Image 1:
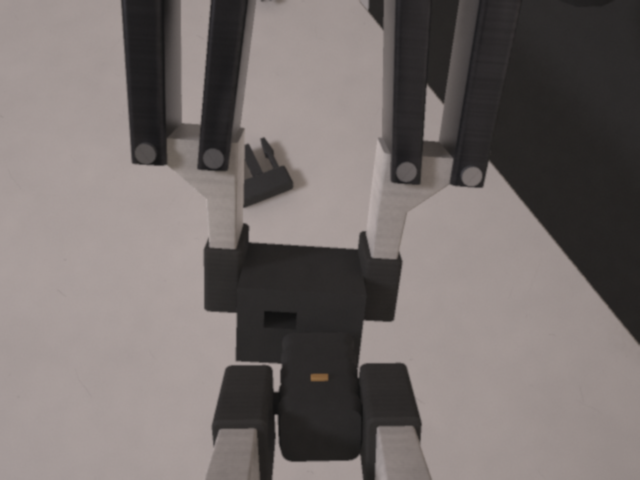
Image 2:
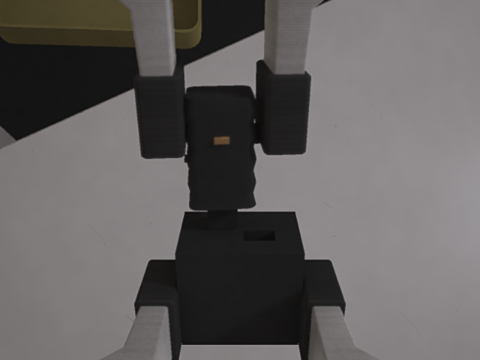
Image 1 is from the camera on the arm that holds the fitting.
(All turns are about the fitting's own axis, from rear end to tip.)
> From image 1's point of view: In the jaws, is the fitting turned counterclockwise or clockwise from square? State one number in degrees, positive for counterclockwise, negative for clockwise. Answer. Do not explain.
0
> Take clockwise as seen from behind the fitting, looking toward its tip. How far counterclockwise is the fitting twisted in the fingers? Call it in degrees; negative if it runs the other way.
0
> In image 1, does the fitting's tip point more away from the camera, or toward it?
away
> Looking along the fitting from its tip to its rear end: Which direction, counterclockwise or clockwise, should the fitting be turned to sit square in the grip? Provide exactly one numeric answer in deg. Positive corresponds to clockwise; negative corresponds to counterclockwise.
0
